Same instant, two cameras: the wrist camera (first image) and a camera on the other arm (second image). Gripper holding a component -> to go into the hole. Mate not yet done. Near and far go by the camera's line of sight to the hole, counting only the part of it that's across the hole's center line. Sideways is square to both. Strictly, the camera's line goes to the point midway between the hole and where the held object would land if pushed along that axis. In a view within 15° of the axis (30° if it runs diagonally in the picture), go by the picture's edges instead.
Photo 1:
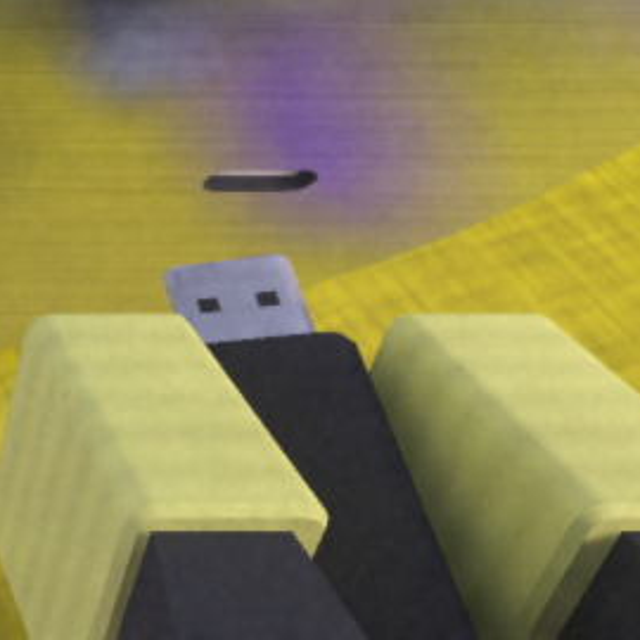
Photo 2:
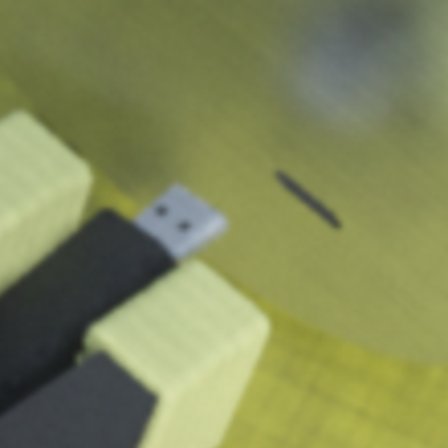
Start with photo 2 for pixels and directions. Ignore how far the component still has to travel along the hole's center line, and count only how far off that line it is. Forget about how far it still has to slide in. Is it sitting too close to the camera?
No
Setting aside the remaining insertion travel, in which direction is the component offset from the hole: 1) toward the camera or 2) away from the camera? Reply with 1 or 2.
2
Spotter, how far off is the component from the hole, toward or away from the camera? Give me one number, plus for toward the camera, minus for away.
-0.8 mm
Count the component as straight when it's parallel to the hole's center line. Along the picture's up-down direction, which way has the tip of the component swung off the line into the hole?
Downward
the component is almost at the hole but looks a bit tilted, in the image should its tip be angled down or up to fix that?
its tip should be angled up.
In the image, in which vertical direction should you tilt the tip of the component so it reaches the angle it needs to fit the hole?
Up
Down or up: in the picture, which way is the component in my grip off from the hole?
up
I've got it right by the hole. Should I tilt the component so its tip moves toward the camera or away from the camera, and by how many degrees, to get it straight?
Tip away from the camera, 2°
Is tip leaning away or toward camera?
toward
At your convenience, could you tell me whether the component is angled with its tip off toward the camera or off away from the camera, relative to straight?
Toward
